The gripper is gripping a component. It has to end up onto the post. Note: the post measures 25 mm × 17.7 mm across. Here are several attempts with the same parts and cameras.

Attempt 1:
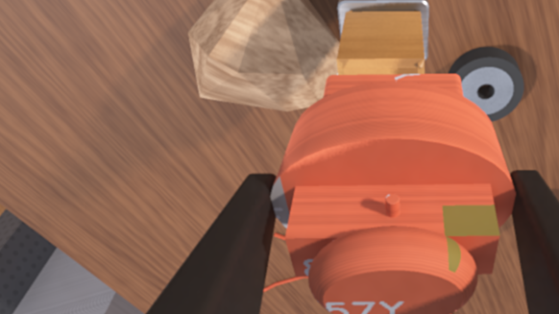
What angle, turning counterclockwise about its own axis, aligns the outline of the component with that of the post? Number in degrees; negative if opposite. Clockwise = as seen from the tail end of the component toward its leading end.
0
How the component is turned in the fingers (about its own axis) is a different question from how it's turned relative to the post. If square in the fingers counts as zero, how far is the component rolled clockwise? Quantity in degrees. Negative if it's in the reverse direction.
0
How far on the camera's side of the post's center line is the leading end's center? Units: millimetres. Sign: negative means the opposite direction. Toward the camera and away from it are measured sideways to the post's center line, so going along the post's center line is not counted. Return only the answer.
4.8
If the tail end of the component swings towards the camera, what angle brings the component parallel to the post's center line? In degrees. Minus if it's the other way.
3
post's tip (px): (381, 89)

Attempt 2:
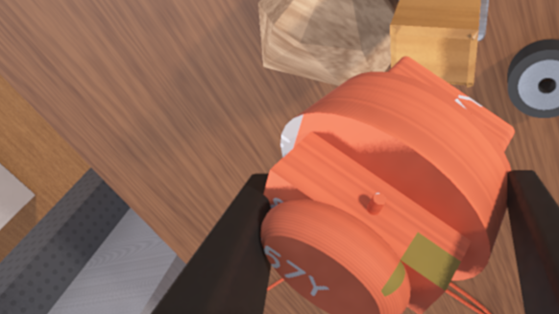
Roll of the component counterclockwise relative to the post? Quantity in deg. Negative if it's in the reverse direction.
-24
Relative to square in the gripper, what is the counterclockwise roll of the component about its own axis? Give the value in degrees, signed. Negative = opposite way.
-24
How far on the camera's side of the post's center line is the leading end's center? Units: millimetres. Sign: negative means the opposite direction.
-3.5
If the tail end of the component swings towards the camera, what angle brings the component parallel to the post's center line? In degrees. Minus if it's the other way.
2
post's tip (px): (432, 59)

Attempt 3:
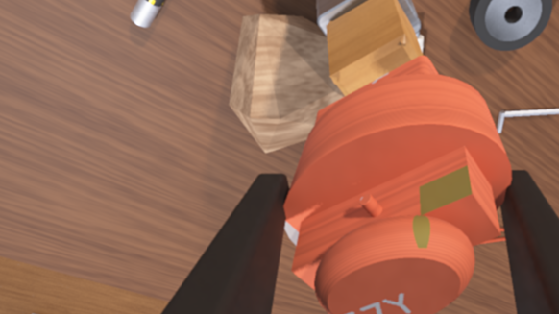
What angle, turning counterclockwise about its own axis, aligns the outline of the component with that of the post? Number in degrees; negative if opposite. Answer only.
-3
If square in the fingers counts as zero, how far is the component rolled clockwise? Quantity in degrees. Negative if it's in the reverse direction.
-30
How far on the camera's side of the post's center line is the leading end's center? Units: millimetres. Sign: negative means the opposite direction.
2.7
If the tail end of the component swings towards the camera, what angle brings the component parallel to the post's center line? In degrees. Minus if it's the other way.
-3
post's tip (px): (382, 81)
